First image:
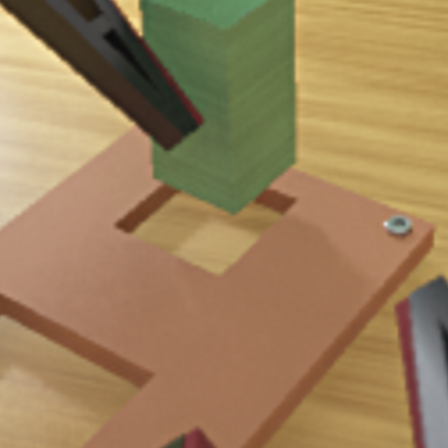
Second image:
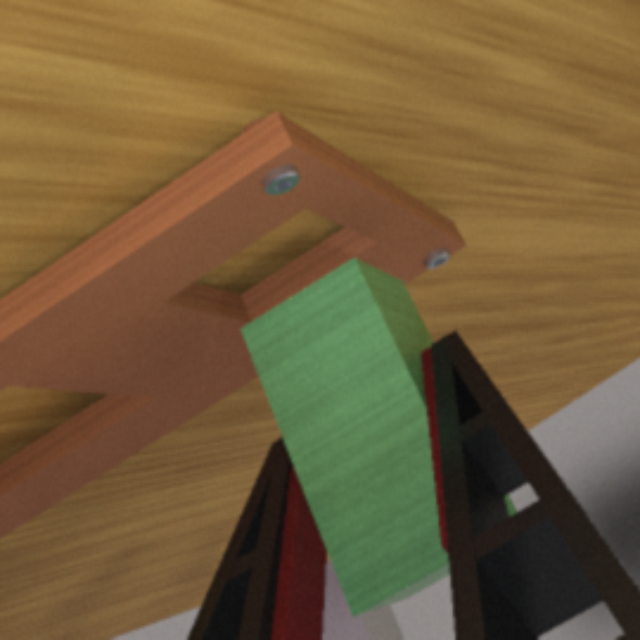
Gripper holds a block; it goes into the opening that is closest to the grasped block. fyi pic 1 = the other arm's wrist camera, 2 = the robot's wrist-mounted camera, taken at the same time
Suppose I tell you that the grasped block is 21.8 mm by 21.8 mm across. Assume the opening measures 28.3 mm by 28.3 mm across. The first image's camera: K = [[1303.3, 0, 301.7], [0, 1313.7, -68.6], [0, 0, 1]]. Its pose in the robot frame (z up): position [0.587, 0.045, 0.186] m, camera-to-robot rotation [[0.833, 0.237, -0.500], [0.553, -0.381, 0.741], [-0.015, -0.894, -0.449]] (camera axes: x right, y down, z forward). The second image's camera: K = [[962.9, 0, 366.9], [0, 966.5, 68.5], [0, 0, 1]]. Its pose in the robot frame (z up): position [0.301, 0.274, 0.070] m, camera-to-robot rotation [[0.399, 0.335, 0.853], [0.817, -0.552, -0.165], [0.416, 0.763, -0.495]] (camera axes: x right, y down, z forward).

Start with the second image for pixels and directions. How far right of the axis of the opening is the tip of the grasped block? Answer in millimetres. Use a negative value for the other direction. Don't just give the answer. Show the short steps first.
Tip at (325, 303), opening at (276, 270)
Gap along the axis ≈ 8.8 mm
Pushed straight in, it lands at (305, 257)
Its miss has a component of 31.4 px right
Scale that way ≈ 5.96 px/mm
Offset = 31.4 / 5.96 = 5.3 mm
Answer: 5.3
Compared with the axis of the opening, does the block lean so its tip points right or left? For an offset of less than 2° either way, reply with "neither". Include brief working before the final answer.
Tip at (325, 303)
30 mm back along its center line: (404, 480)
If it were straight, that would be at (404, 480)
The difference has a component of 0.0 px left
At about 6.73 px/mm, that's 0.0 / 6.73 = 0.0 mm
Its back end leans asin(0.0 / 30) = 0° that way
Answer: neither
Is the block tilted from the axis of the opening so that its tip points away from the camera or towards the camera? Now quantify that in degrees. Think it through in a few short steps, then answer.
If it were straight, the block would be seen about 71° from end-on
It's seen about 71° from end-on
Its back end leans 71 - 71 = 0°
Answer: 0°
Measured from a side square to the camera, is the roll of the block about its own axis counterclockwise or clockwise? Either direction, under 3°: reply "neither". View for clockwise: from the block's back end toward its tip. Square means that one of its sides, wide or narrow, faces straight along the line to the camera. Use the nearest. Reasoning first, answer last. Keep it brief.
Across its tip, its midline runs from (272, 336) to (380, 269)
Square to the camera, that would run from (265, 332) to (384, 274)
So it's rolled about 18° counterclockwise
Answer: counterclockwise
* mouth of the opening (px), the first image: (206, 212)
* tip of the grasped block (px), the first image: (225, 169)
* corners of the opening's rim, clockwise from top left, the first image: (111, 226), (194, 157), (298, 199), (219, 276)
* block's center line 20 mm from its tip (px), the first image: (221, 90)
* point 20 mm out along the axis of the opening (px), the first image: (201, 134)
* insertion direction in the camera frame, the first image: [0.02, 0.89, 0.45]
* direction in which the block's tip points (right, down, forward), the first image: [0.02, 0.89, 0.45]
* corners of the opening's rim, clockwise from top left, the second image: (162, 302), (306, 208), (377, 242), (251, 322)
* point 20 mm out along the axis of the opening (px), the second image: (322, 379)
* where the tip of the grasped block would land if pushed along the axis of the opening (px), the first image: (227, 203)
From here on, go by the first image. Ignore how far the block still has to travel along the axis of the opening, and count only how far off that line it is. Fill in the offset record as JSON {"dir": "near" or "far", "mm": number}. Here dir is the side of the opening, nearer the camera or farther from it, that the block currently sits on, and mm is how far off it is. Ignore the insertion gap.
{"dir": "far", "mm": 2.6}
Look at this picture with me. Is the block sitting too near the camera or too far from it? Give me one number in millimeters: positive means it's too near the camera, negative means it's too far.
-2.6 mm
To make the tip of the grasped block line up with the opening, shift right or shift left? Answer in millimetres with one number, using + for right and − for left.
-4.6
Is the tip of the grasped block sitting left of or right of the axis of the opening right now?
right
